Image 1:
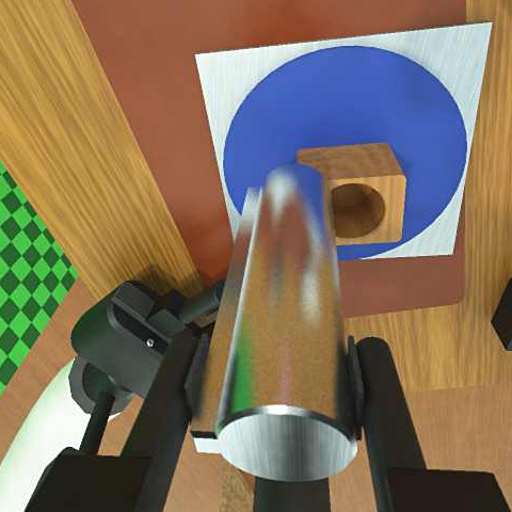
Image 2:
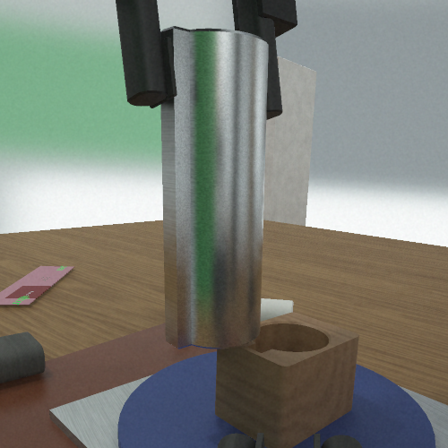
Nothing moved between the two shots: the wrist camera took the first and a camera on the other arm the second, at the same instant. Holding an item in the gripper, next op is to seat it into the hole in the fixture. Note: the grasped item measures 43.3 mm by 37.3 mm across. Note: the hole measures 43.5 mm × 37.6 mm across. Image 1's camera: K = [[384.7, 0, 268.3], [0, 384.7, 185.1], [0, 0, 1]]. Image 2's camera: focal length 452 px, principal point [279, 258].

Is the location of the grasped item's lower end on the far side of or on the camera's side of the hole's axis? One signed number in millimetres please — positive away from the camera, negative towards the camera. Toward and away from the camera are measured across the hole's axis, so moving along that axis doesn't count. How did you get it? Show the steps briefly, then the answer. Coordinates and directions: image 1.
Image 1: tip at [295, 193], hole at [351, 213]
Image 2: tip at [219, 332], hole at [290, 335]
Let g be the gap along the axis, d the offset away from image 1's camera, and s the offset to the right in image 1
s ≈ -28.6 mm
In image 1 it looks -16.1 mm out along the axis: 0.59 g + 0.8 d + 0.09 s = -16.1
In image 2 it looks -1.3 mm out along the axis: 0.93 g - 0.21 d + 0.29 s = -1.3
Solving: g = 3.2 mm, d = -19.2 mm
Answer: -19.2
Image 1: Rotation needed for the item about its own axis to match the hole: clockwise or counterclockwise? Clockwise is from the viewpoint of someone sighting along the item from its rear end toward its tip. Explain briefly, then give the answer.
Across its tip, its midline runs from [257, 193] to [334, 193]
Matched to the hole, that would run from [257, 195] to [334, 191]
So it's rolled about 3° clockwise
Answer: Counterclockwise
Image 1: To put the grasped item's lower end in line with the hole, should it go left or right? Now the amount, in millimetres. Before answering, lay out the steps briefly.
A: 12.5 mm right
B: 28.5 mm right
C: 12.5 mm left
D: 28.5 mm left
Tip at [295, 193], hole at [351, 213]
Gap along the axis ≈ 3.1 mm
Pushed straight in, it lands at [295, 190]
Its miss has a component of 52.8 px left
Scale that way ≈ 1.85 px/mm
Offset = 52.8 / 1.85 = 28.5 mm
Answer: B
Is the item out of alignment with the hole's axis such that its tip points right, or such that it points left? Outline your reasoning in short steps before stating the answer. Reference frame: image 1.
Tip at [295, 193]
50 mm back along its center line: [292, 257]
If it were straight, that would be at [296, 257]
The difference has a component of 3.7 px left
At about 2.37 px/mm, that's 3.7 / 2.37 = 1.6 mm
Its rear end leans asin(1.6 / 50) = 2° that way, so its tip points right
Answer: Right
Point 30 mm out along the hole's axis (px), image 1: [359, 249]
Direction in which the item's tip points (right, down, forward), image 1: [0.08, -0.52, 0.85]
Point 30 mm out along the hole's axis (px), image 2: [294, 274]
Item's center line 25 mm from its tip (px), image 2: [219, 280]
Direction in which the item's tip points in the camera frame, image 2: [-0.04, 0.97, 0.23]
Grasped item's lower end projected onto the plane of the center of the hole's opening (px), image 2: [219, 339]
